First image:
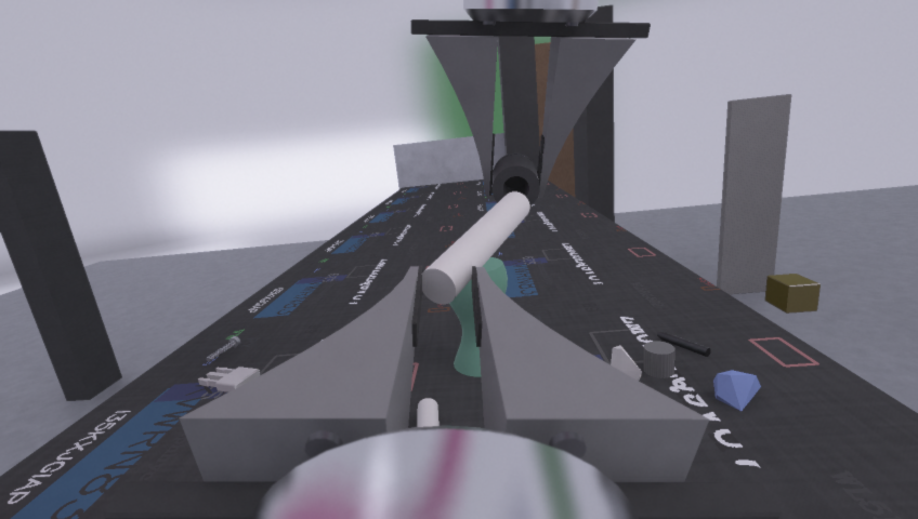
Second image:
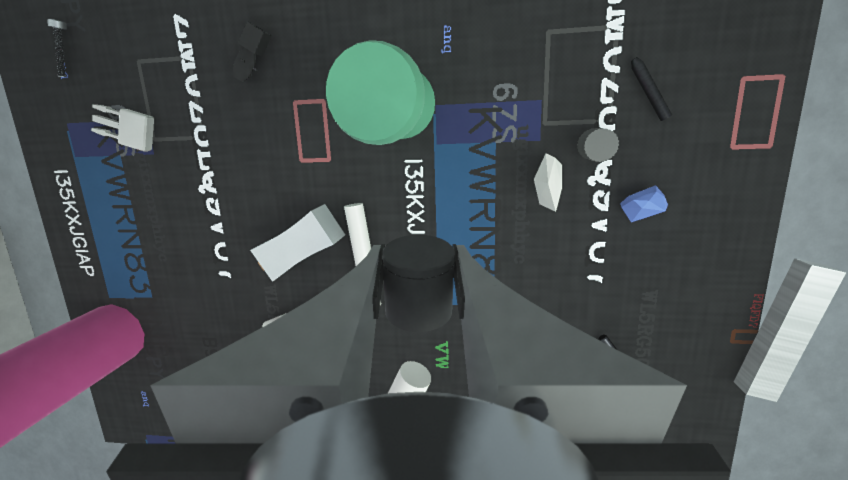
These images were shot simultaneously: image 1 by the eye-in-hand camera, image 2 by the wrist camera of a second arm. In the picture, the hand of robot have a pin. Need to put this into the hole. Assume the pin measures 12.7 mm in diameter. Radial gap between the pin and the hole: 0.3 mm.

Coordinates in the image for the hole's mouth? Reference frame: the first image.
x=515, y=189
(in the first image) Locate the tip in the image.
x=515, y=205
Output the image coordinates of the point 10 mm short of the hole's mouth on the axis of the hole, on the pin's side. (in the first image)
x=516, y=196
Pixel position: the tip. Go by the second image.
x=415, y=374
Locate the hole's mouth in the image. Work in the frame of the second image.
x=418, y=309
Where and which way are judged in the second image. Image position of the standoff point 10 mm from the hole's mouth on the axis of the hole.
x=418, y=331
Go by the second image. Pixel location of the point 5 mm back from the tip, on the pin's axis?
x=411, y=382
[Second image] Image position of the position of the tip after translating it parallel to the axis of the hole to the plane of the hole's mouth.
x=415, y=314
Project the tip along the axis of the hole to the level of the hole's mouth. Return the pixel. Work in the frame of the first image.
x=514, y=184
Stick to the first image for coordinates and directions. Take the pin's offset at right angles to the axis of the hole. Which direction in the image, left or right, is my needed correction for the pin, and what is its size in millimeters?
Right, 0.7 mm
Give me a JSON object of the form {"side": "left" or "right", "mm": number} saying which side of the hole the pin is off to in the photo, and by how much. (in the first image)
{"side": "left", "mm": 0.7}
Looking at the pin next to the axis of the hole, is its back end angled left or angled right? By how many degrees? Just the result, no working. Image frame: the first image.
Left, 21 deg
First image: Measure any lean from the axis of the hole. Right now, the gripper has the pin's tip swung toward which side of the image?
Right
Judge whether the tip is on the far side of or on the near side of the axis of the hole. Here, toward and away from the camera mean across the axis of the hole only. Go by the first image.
Near side
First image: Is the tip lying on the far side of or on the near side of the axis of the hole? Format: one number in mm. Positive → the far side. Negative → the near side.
-2.6
